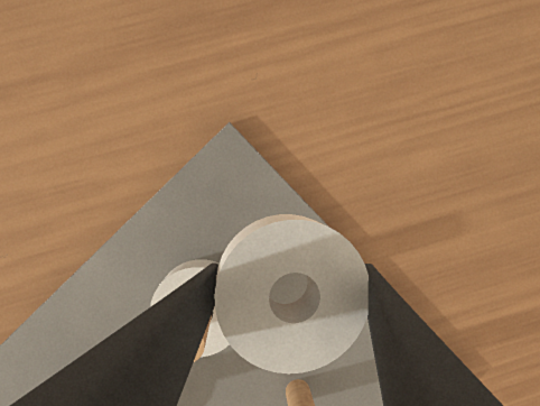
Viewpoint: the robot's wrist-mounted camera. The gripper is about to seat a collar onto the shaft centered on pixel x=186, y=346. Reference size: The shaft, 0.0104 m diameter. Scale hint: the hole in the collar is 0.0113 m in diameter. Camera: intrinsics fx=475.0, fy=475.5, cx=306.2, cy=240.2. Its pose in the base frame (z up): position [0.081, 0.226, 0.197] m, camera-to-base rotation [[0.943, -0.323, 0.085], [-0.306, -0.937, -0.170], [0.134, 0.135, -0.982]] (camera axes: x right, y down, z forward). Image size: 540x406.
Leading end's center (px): (285, 282)
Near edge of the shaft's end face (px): (187, 329)
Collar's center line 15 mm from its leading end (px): (293, 296)
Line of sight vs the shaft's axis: 21°
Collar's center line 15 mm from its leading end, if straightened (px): (291, 297)
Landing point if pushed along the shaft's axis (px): (278, 265)
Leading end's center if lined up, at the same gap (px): (176, 377)

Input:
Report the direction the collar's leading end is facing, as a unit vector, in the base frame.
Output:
[-0.03, 0.00, -1.00]

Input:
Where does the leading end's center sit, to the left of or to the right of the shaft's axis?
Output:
Right

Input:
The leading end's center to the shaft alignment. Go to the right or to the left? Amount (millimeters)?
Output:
Left, 25.3 mm

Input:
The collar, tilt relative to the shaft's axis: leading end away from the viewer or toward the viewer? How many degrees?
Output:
Away, 1°

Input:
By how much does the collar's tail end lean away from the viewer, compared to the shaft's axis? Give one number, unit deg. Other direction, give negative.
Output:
-1

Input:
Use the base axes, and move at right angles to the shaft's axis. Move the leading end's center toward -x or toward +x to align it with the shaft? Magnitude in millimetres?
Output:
-x, 33.4 mm

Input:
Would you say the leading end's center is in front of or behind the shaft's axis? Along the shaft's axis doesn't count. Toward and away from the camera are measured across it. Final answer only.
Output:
In front

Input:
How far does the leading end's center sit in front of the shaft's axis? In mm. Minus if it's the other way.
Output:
25.9

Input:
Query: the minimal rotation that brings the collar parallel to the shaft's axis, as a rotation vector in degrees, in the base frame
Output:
[0, -2, 0]
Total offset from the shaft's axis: 36.3 mm
